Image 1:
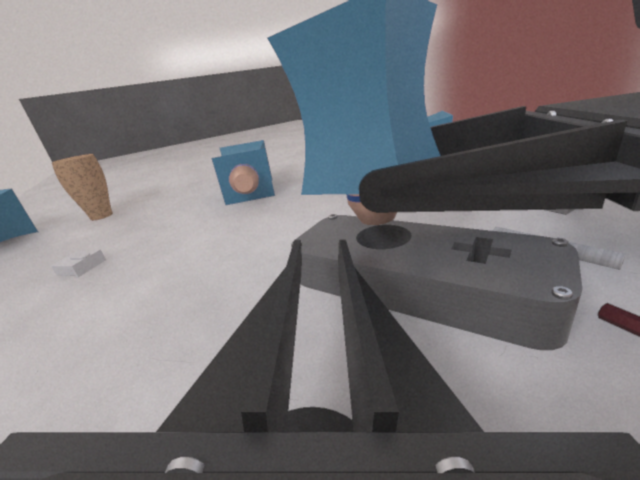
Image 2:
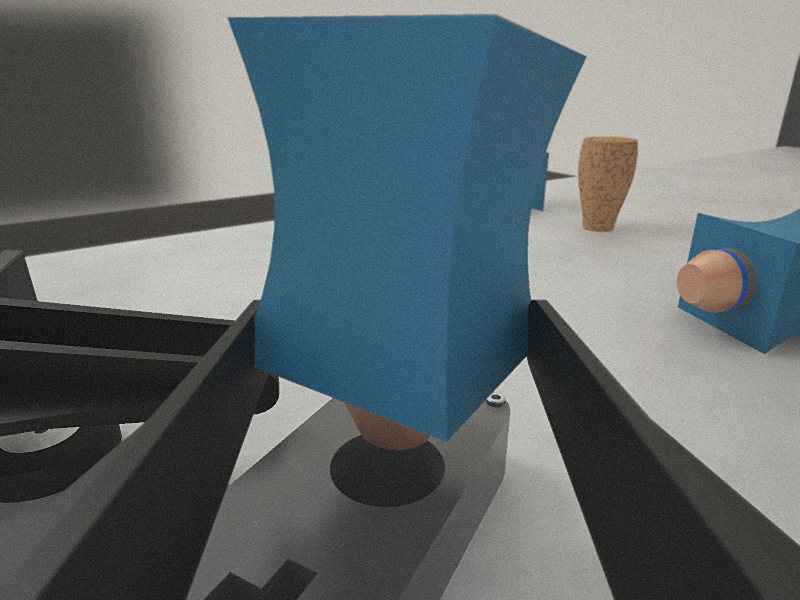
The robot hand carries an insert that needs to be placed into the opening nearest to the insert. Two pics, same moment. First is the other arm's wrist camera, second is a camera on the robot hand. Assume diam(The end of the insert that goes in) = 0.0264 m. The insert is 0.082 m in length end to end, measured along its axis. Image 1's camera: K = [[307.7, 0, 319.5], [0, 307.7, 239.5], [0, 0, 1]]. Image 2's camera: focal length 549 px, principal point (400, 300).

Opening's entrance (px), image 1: (383, 236)
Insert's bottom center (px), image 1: (377, 218)
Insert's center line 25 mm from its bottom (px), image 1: (371, 167)
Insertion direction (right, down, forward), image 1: [0.14, 0.88, 0.44]
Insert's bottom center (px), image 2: (394, 428)
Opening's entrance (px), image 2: (387, 465)
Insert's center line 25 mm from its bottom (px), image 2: (402, 328)
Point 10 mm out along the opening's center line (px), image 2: (387, 429)
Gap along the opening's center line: 8.7 mm
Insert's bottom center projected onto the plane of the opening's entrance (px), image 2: (395, 459)
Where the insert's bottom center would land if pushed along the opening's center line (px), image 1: (379, 234)
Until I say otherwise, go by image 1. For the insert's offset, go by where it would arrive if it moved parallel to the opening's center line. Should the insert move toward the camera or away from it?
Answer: toward
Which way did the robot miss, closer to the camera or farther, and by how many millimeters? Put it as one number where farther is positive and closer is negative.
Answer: +1.6 mm
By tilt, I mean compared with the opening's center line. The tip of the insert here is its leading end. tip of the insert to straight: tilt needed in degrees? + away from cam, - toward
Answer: +4°
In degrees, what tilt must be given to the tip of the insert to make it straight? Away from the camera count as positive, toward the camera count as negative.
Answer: +4°
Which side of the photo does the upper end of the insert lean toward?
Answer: The left.
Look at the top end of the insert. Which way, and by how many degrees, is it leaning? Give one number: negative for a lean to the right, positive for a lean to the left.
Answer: +3°
